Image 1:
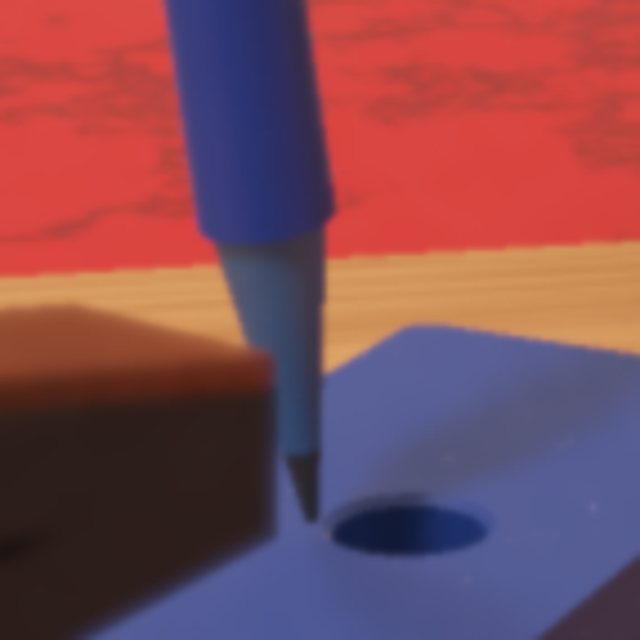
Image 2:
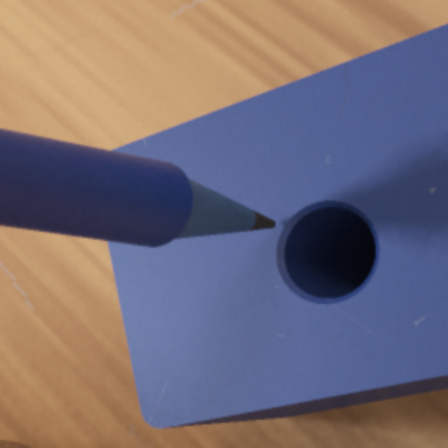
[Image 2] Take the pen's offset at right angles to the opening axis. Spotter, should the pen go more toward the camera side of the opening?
Yes
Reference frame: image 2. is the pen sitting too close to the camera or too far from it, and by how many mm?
too far from the camera, 6.3 mm
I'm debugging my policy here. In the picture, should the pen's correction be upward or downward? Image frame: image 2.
Downward
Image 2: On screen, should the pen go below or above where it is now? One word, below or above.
below
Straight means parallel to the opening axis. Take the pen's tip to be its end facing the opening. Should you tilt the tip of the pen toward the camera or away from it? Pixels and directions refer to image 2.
away
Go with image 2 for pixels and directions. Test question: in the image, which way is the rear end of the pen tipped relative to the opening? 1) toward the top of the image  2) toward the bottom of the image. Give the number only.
1
